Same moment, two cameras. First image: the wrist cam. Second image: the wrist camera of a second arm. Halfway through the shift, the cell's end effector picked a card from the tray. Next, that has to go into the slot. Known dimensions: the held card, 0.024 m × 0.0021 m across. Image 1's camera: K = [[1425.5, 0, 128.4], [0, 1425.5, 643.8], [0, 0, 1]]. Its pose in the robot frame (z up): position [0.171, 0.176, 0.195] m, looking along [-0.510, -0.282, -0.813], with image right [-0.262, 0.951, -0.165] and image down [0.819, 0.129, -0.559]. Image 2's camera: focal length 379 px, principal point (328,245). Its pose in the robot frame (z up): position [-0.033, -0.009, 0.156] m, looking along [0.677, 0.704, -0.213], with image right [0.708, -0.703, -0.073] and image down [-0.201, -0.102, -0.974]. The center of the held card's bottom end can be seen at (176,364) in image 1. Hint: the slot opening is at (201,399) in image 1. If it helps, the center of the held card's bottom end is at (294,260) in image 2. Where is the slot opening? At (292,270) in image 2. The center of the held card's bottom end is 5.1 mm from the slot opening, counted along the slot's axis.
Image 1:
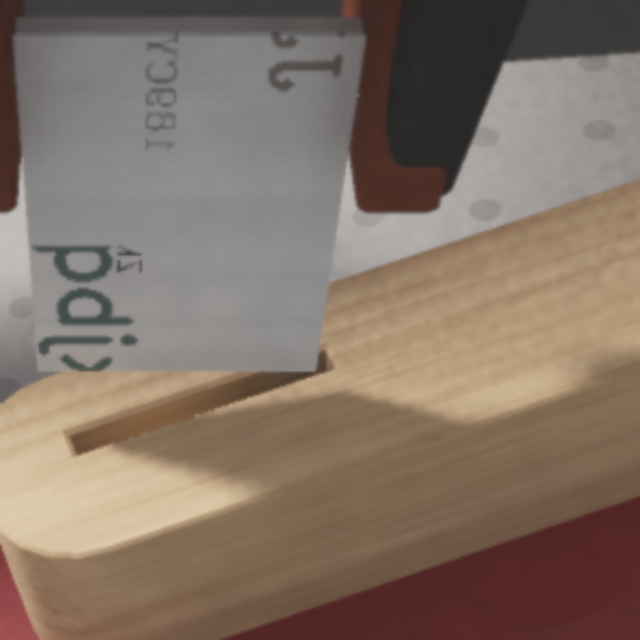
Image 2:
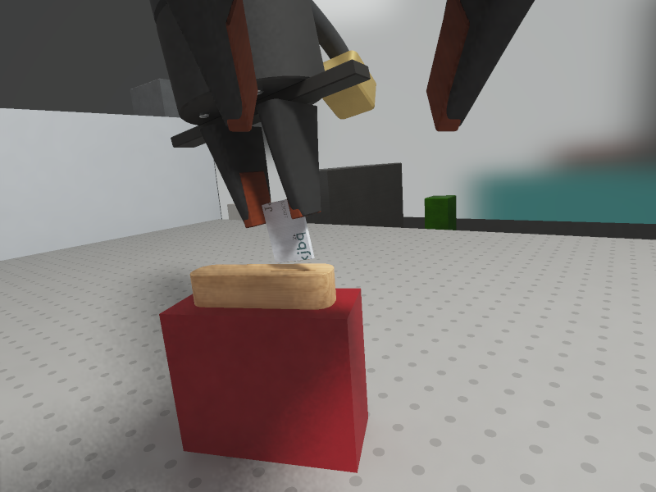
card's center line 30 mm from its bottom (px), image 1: (188,51)
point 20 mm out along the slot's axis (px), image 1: (169,220)
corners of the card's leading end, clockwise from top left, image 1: (38,356), (313,356), (315,373), (37,373)
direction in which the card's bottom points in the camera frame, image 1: [0.00, 0.57, 0.83]
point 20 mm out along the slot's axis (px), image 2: (288,232)
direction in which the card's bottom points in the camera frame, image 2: [0.21, 0.97, 0.13]
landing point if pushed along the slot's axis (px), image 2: (295,270)
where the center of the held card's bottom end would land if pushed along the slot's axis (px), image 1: (184,405)
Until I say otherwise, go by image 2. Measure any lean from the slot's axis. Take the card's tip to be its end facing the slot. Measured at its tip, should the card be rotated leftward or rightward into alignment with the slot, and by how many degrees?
Leftward, 8°
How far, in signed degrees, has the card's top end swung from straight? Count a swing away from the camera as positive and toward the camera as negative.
+6°
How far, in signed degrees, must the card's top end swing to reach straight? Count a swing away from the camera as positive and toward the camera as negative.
-6°
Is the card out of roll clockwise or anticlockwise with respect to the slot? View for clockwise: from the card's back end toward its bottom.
clockwise
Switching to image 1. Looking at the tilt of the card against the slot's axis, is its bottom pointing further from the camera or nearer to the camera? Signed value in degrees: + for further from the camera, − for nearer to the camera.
1
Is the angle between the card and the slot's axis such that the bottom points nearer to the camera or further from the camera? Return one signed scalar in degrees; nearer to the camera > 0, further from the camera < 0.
-1
